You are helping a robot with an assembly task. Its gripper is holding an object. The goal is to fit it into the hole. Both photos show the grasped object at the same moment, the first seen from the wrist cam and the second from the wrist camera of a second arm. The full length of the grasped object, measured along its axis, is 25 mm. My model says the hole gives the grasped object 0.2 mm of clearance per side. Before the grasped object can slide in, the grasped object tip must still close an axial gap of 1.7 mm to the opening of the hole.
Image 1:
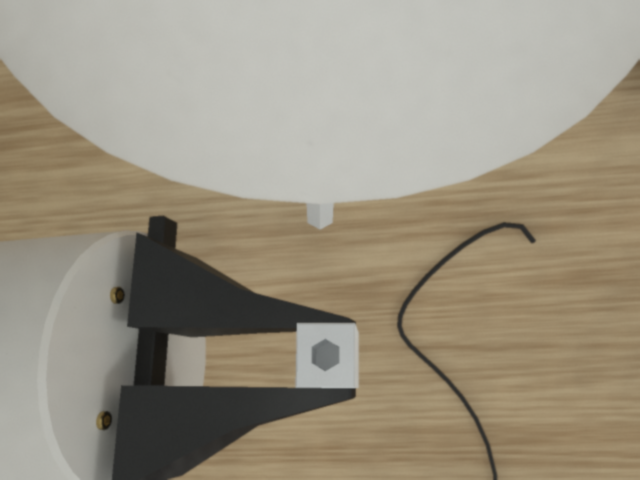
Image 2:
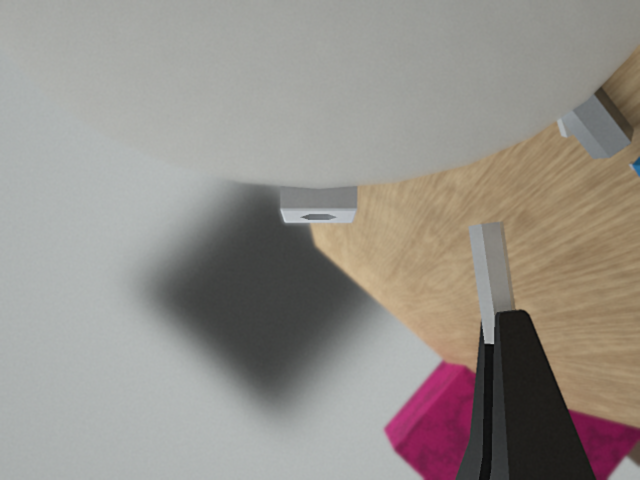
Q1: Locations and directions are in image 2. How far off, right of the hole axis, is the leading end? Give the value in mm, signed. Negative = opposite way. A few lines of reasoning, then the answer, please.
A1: Leading end at (485, 223), hole at (318, 217)
Gap along the axis ≈ 1.7 mm
Pushed straight in, it lands at (485, 215)
Its miss has a component of 166.6 px right
Scale that way ≈ 4.79 px/mm
Offset = 166.6 / 4.79 = 34.8 mm
So: +34.8
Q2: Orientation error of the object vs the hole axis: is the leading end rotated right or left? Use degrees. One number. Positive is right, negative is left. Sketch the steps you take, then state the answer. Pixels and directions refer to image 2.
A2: Leading end at (485, 223)
10 mm back along its center line: (492, 271)
If it were straight, that would be at (487, 271)
The difference has a component of 5.5 px right
At about 4.99 px/mm, that's 5.5 / 4.99 = 1.1 mm
Its rear end leans asin(1.1 / 10) = 6° that way, so its leading end points left
So: -6
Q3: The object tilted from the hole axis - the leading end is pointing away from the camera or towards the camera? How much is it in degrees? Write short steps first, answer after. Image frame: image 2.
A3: Leading end at (485, 223)
10 mm back along its center line: (492, 271)
If it were straight, that would be at (487, 271)
The difference has a component of 1.0 px away from the camera
At about 0.86 px/mm, that's 1.0 / 0.86 = 1.2 mm
Its rear end leans asin(1.2 / 10) = 7° that way, so its leading end points towards the camera
So: Towards, 7°
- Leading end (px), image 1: (320, 216)
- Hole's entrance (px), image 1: (325, 354)
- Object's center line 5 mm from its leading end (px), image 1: (320, 207)
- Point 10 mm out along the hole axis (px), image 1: (321, 352)
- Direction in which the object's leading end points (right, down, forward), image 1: [0.00, 0.38, 0.93]
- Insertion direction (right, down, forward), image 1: [0.10, 0.25, 0.96]
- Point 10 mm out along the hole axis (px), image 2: (318, 264)
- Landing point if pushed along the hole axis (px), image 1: (320, 218)
